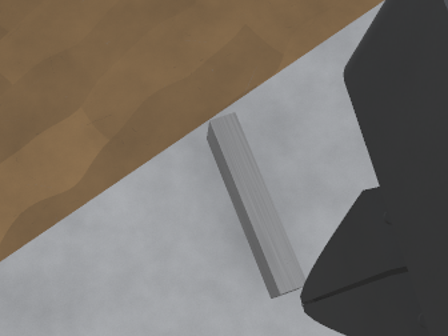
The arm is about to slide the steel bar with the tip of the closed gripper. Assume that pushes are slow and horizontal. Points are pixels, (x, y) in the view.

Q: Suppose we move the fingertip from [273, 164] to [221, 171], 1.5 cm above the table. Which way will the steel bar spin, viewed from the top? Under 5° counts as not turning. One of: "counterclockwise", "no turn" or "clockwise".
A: counterclockwise
